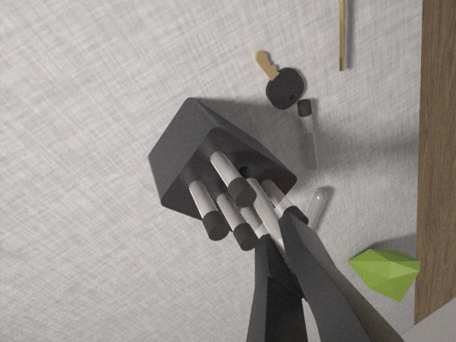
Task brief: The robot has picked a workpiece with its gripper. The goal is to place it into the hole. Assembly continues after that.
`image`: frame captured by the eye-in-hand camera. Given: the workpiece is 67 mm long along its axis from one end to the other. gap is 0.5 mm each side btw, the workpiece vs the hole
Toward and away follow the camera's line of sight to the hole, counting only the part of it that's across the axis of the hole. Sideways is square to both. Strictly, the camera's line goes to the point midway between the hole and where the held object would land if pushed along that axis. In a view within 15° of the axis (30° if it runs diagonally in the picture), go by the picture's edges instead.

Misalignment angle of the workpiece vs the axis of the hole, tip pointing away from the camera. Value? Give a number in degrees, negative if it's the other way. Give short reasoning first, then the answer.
Tip at [249, 183]
30 mm back along its center line: [273, 222]
If it were straight, that would be at [275, 216]
The difference has a component of 3.7 px further from the camera
At about 1.36 px/mm, that's 3.7 / 1.36 = 2.7 mm
Its rear end leans asin(2.7 / 30) = 5° that way, so its tip points nearer to the camera
Answer: -5

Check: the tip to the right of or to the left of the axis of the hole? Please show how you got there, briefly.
Tip at [249, 183], hole at [244, 173]
Gap along the axis ≈ 9.1 mm
Pushed straight in, it lands at [242, 174]
Its miss has a component of 2.1 px to the left
Scale that way ≈ 1.72 px/mm
Offset = 2.1 / 1.72 = 1.2 mm
Answer: left

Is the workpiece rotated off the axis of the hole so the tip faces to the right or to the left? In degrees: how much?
right, 5 deg

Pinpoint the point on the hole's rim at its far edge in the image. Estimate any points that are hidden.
[247, 177]

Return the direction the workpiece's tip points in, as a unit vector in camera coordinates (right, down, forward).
[-0.33, -0.60, 0.73]
